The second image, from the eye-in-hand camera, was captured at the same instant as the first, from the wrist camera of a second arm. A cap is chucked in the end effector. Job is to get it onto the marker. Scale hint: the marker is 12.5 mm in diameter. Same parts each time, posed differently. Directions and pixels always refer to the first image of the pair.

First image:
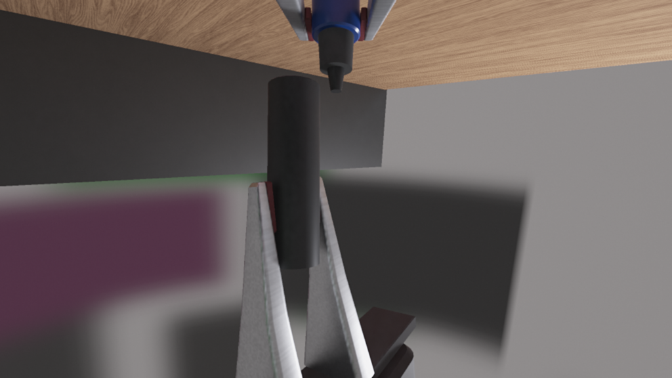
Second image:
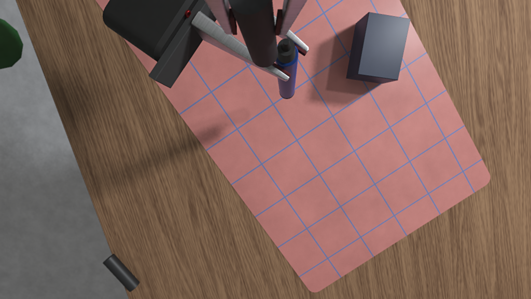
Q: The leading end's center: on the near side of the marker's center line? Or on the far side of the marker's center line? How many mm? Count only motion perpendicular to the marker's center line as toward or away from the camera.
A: near side, 5.6 mm
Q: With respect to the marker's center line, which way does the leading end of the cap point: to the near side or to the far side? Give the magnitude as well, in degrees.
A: 0°
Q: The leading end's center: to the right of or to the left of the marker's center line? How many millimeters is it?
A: left, 13.9 mm
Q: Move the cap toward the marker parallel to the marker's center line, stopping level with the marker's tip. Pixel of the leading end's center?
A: (294, 84)

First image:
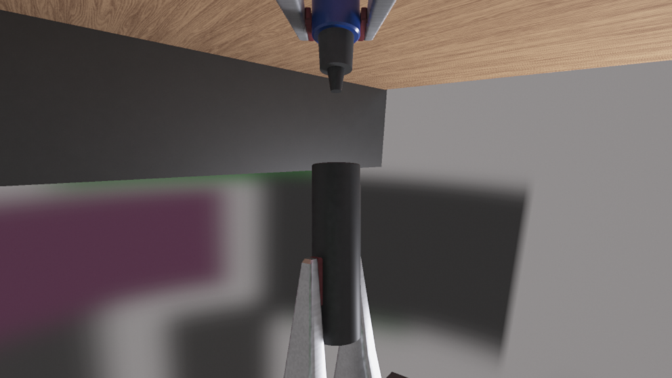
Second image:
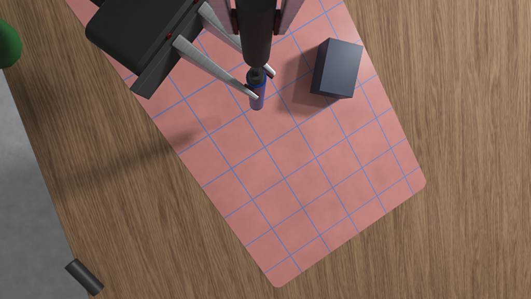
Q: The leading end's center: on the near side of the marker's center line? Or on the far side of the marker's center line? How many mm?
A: 0.0 mm
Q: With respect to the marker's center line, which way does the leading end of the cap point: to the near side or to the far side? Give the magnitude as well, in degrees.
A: 0°
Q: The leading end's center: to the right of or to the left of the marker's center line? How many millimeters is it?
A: 0.0 mm
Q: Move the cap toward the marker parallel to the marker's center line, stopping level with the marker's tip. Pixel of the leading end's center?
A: (336, 91)

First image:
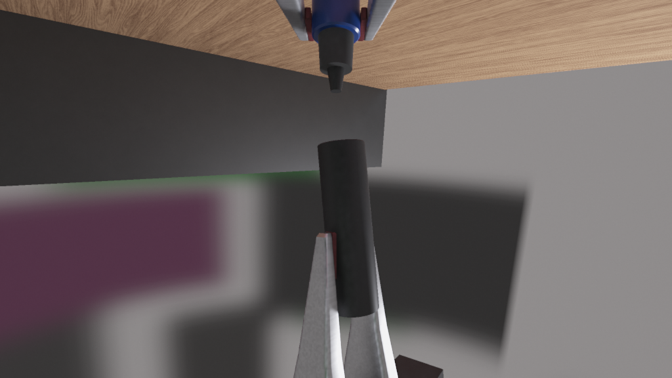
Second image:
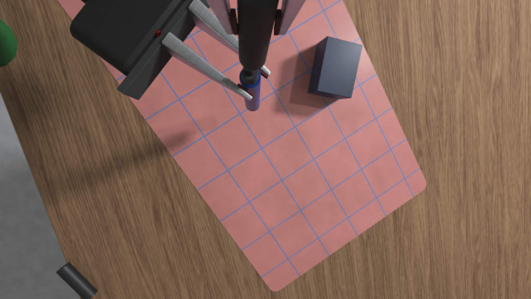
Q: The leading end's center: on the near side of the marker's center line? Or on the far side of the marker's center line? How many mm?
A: far side, 1.8 mm
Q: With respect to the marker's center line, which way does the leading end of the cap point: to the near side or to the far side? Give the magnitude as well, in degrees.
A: near side, 1°
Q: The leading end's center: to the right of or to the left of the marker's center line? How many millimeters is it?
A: right, 1.7 mm
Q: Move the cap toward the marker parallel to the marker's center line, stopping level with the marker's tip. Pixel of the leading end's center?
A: (340, 93)

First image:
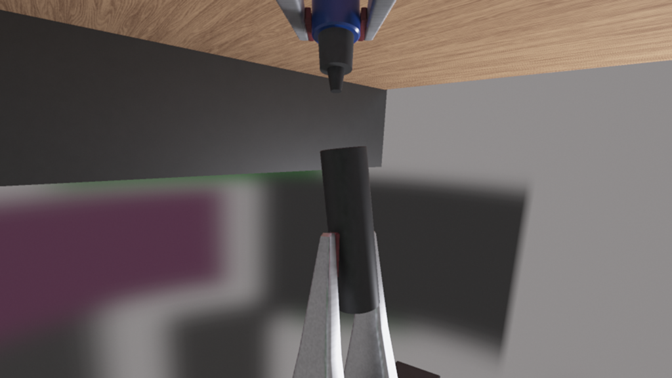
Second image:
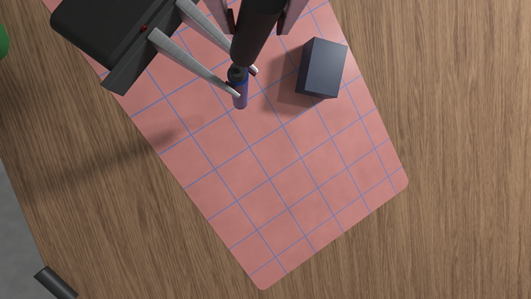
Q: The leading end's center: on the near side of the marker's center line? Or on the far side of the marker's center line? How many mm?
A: far side, 3.2 mm
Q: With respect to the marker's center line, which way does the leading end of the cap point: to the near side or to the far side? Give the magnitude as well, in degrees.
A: near side, 7°
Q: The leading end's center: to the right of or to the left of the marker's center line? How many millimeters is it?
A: right, 2.5 mm
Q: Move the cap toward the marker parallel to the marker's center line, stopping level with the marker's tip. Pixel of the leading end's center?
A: (343, 94)

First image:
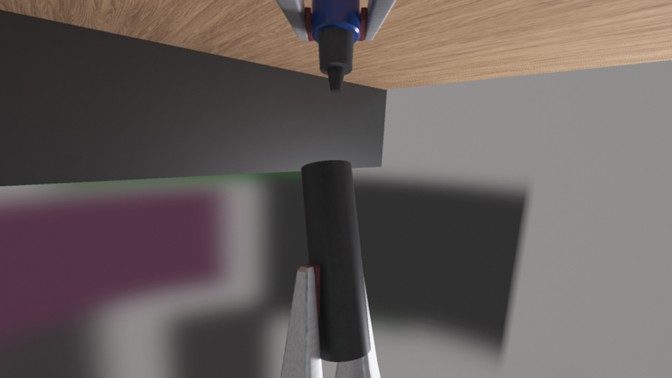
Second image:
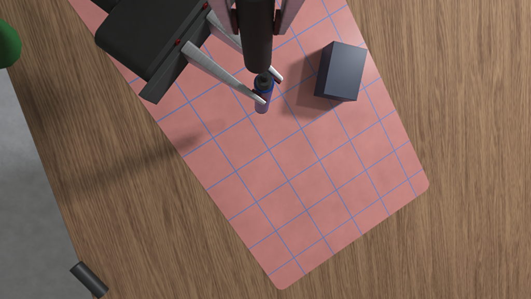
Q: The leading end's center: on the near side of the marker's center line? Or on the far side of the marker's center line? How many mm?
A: near side, 4.0 mm
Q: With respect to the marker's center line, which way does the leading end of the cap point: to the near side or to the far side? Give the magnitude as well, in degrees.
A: far side, 6°
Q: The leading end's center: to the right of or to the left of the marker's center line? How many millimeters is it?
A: left, 3.3 mm
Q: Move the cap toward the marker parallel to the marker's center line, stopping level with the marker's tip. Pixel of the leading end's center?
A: (326, 87)

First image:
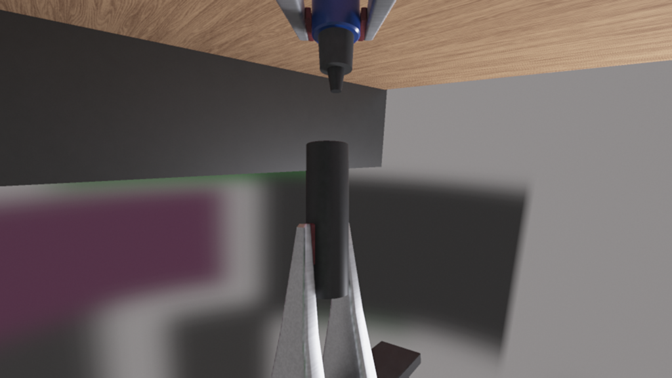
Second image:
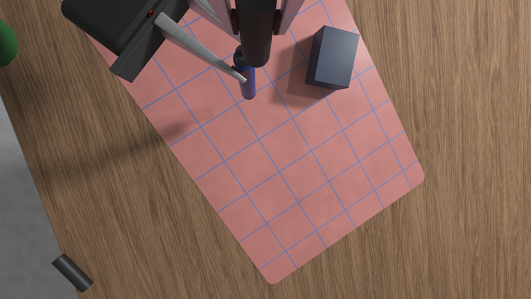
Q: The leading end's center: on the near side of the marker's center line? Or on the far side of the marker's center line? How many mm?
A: far side, 14.1 mm
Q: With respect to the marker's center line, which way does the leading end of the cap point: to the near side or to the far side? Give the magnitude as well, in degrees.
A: 0°
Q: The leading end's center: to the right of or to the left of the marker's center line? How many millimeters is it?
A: left, 3.2 mm
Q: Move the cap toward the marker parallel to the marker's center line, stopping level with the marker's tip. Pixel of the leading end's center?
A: (327, 104)
